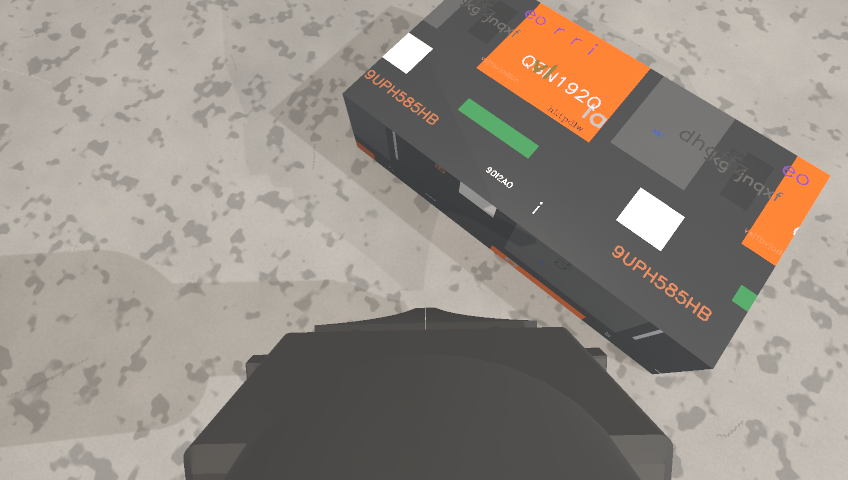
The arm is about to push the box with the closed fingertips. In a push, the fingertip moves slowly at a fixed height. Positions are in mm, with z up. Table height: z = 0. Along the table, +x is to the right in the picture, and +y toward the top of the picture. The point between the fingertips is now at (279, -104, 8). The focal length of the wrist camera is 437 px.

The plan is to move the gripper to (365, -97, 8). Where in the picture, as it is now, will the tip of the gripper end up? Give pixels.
(662, 295)

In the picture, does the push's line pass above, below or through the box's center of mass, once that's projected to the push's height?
Below it

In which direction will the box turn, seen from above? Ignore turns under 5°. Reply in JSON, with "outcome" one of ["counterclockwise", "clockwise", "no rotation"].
{"outcome": "counterclockwise"}
